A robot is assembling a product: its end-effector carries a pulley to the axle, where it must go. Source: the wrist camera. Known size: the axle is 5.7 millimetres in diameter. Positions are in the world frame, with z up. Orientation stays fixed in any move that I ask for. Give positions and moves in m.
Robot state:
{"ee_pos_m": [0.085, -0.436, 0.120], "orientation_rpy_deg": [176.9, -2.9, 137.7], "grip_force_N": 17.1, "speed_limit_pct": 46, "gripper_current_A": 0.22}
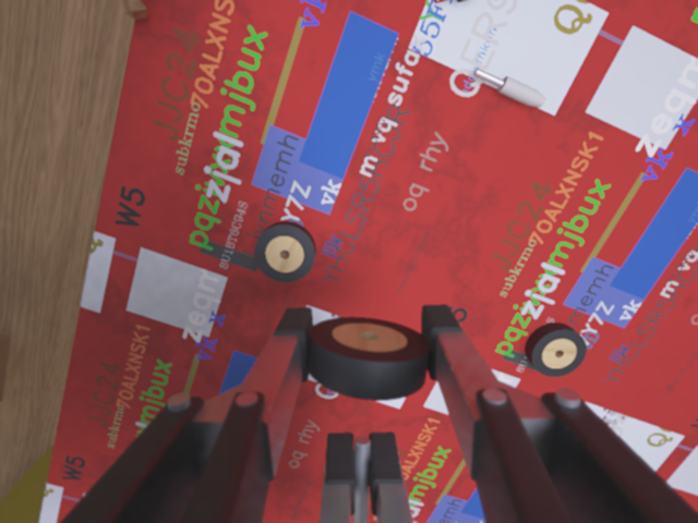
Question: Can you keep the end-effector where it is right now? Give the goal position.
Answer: [0.085, -0.436, 0.120]
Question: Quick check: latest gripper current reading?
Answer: 0.22 A
